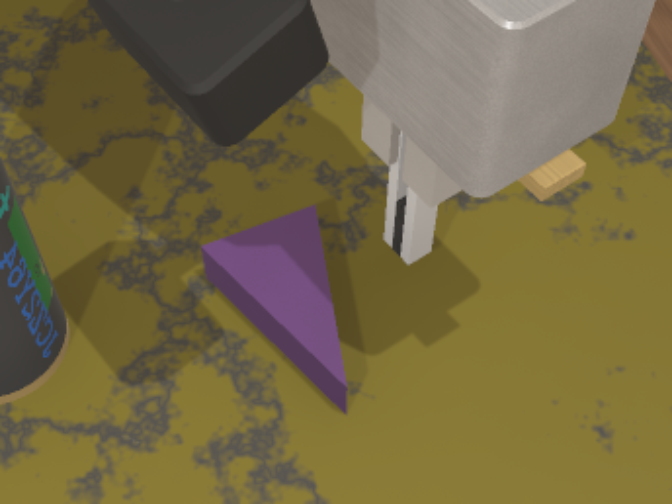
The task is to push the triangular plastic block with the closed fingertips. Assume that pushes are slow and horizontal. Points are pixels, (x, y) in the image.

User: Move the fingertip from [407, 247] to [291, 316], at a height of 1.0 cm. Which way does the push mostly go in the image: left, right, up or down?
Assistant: left

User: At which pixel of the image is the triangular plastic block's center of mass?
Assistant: [287, 291]

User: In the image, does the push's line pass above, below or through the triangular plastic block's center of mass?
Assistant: Below it

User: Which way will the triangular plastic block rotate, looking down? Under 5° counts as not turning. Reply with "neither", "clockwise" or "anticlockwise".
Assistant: clockwise
